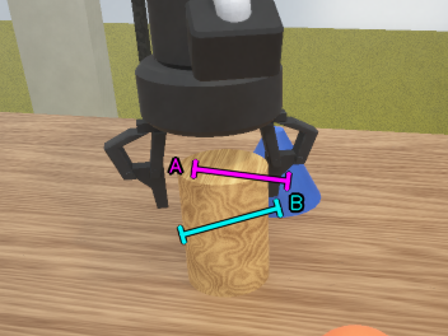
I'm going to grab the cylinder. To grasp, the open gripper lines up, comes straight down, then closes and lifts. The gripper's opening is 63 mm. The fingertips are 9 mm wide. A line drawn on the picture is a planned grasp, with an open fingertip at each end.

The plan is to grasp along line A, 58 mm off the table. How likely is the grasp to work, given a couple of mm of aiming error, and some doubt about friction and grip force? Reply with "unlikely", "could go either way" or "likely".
unlikely
